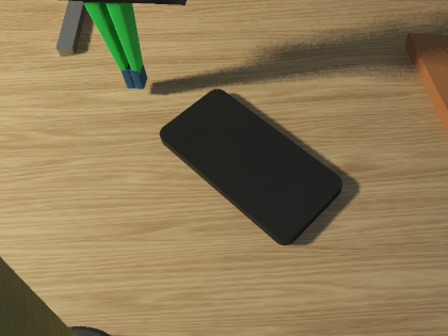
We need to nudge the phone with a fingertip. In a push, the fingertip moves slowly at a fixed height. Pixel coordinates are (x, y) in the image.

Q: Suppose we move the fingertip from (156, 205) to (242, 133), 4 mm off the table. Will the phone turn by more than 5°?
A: Yes
